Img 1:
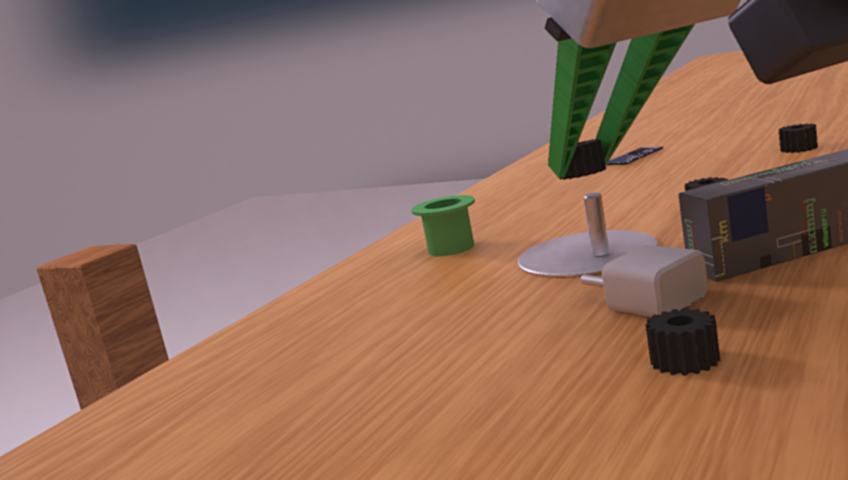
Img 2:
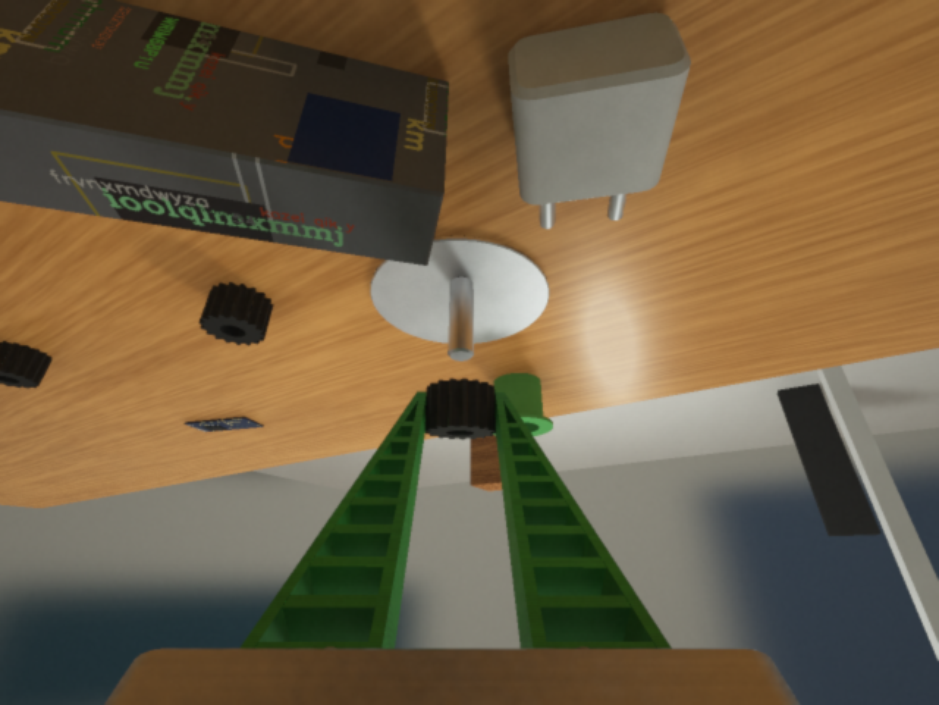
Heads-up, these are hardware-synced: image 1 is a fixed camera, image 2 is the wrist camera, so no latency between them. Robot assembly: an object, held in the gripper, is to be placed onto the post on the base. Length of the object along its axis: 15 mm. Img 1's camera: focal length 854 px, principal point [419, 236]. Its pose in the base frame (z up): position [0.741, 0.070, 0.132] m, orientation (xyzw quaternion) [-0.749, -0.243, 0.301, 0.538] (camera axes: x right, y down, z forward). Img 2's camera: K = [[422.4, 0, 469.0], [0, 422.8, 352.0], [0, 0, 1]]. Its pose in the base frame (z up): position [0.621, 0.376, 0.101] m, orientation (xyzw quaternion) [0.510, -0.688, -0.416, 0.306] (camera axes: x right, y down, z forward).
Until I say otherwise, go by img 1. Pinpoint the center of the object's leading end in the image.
[582, 174]
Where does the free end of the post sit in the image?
[592, 194]
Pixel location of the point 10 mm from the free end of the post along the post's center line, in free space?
[589, 175]
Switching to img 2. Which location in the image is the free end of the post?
[460, 356]
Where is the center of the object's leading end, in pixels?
[460, 388]
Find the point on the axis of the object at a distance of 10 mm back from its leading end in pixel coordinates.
[460, 417]
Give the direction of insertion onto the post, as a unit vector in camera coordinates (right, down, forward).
[0.00, -0.88, 0.47]
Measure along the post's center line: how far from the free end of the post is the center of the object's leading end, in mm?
10.2 mm
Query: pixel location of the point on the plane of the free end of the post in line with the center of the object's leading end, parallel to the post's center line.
[461, 362]
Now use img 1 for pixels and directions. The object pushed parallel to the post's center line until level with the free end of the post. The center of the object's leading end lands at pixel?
[585, 193]
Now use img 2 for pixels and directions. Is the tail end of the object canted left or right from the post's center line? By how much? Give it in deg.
0°
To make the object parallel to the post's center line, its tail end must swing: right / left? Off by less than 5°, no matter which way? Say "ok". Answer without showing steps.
ok
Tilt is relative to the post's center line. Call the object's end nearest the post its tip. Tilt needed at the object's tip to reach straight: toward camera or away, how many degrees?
Away, 6°
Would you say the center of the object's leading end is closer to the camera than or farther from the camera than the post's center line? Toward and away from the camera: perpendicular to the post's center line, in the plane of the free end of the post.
Farther
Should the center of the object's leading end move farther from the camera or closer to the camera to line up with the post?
Closer
